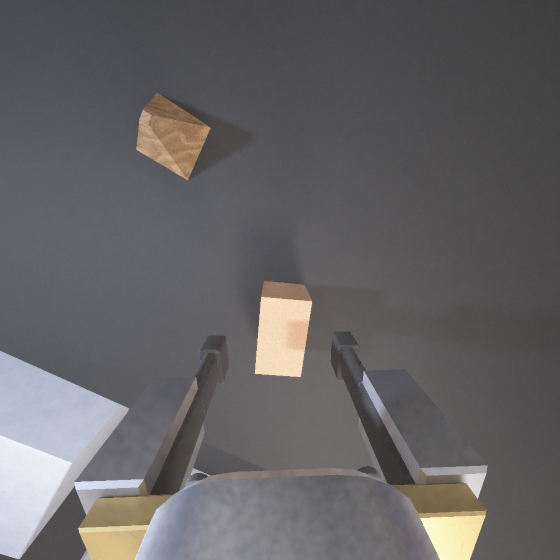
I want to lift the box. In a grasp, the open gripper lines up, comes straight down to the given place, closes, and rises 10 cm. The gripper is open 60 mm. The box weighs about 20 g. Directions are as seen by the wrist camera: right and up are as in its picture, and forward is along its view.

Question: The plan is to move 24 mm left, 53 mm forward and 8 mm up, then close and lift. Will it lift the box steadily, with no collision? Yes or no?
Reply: No

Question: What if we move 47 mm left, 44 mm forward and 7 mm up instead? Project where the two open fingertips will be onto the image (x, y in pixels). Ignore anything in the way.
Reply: [181, 323] and [257, 320]

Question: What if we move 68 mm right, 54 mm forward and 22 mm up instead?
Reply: [325, 303] and [397, 300]
